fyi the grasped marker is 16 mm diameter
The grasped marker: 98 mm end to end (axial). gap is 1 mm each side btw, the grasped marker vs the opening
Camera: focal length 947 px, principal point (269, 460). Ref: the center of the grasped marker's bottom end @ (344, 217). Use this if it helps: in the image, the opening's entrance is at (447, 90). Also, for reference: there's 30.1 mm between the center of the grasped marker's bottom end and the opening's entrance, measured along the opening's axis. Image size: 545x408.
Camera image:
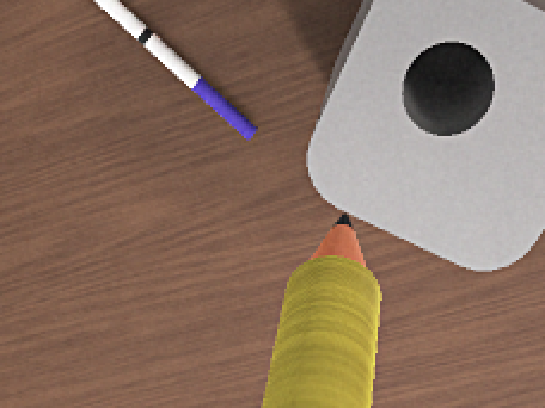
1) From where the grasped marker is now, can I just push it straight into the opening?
No. Tilt the grasped marker's rear end 11° closer to the camera, pivoting on its leading end. Move the grasped marker 17.7 mm right and 15.5 mm closer to the camera. Then push it straight in.
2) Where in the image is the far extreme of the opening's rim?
(443, 135)
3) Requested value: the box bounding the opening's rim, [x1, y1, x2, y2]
[402, 41, 494, 135]
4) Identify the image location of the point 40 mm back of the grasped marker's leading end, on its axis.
(323, 358)
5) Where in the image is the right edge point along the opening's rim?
(494, 91)
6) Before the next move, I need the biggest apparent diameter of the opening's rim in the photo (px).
97 px
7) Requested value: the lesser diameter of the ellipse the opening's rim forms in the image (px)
89 px
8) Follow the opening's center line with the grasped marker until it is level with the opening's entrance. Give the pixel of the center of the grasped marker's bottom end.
(354, 164)
